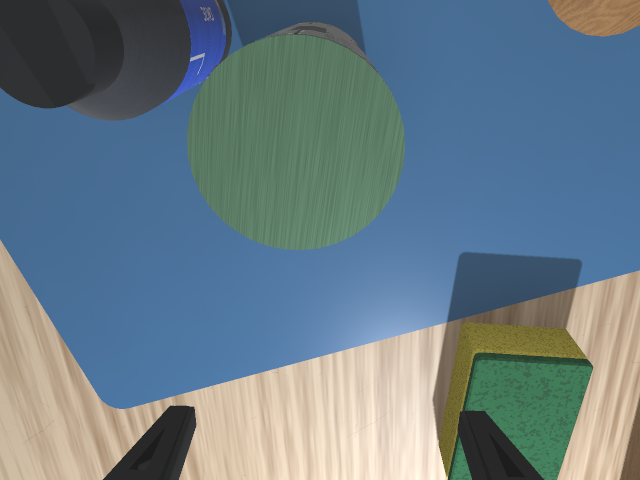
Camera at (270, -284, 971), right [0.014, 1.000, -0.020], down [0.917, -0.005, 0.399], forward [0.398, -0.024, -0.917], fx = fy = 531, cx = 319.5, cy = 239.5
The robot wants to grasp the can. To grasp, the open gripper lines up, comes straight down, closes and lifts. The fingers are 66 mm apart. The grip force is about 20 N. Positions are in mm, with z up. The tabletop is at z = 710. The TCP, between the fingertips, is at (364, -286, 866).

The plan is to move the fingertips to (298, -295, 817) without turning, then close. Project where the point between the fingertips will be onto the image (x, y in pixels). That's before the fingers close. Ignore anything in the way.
(294, 116)

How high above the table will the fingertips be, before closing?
107 mm

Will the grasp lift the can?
Yes
